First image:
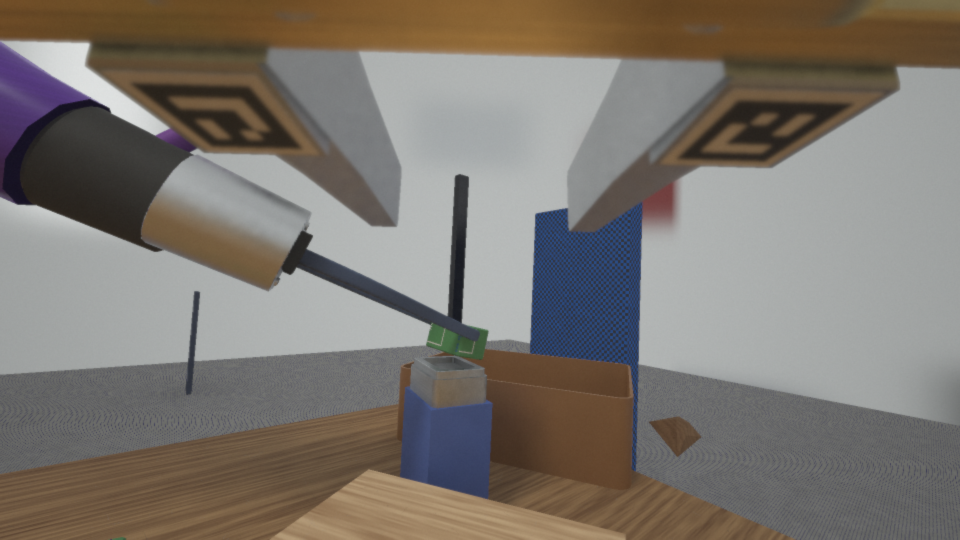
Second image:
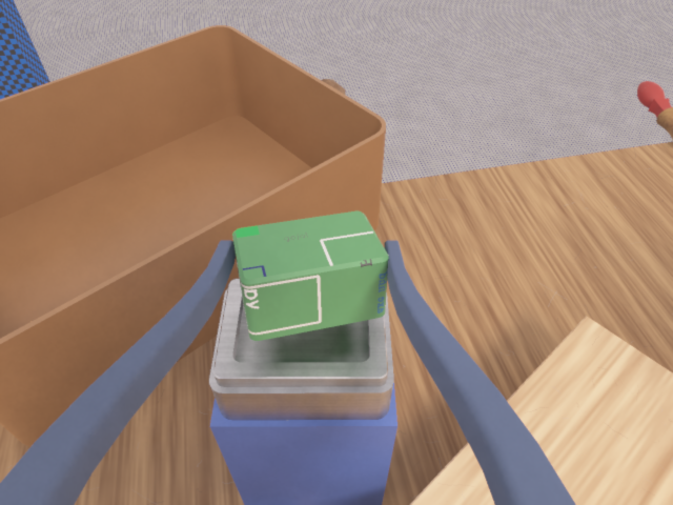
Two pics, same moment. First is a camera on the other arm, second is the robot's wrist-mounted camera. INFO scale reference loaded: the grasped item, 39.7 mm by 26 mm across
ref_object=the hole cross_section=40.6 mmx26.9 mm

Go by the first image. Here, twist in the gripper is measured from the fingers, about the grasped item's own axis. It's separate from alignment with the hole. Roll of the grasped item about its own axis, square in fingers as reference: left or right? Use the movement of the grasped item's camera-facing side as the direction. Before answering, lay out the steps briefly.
Across its lower end, its midline runs from (440, 350) to (465, 354)
Square in the fingers, that would run from (438, 350) to (467, 355)
So it's rolled about 15° right
Final answer: right
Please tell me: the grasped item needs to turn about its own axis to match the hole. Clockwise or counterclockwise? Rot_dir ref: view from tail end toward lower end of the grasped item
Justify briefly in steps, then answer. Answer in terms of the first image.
Across its lower end, its midline runs from (440, 350) to (465, 354)
Matched to the hole, that would run from (438, 350) to (467, 355)
So it's rolled about 15° counterclockwise
Final answer: clockwise
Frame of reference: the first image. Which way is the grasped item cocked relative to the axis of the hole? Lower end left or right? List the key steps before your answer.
Lower end at (453, 352)
10 mm back along its center line: (456, 339)
If it were straight, that would be at (454, 339)
The difference has a component of 2.5 px right
At about 1.35 px/mm, that's 2.5 / 1.35 = 1.9 mm
Its tail end leans asin(1.9 / 10) = 11° that way, so its lower end points left
Final answer: left
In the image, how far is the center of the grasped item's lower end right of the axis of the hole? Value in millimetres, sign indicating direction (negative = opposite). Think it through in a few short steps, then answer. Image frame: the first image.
Lower end at (453, 352), hole at (447, 362)
Gap along the axis ≈ 7.6 mm
Pushed straight in, it lands at (452, 363)
Its miss has a component of 5.0 px right
Scale that way ≈ 1.35 px/mm
Offset = 5.0 / 1.35 = 3.7 mm
Final answer: 3.7
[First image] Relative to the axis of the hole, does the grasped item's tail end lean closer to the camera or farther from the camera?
farther
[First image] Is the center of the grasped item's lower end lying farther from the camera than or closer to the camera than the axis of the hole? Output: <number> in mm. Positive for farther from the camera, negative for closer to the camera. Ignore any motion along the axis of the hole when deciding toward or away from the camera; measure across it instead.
-1.3
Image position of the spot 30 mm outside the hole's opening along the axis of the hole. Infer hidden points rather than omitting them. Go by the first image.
(450, 322)
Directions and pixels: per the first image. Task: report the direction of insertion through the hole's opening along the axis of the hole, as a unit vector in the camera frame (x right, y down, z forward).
[-0.05, 1.00, -0.05]
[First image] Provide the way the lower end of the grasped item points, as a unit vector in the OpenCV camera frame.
[-0.22, 0.96, -0.15]
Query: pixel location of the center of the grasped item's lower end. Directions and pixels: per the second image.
(310, 301)
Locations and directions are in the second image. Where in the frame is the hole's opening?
(303, 324)
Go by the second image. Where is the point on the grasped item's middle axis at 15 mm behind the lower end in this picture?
(309, 262)
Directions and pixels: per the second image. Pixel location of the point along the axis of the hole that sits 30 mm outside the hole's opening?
(297, 260)
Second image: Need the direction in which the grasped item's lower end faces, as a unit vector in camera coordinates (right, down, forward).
[0.01, 0.81, 0.59]
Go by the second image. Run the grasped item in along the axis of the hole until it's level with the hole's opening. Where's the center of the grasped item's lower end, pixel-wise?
(311, 316)
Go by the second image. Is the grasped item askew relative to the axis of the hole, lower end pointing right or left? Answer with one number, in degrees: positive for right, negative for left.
-1
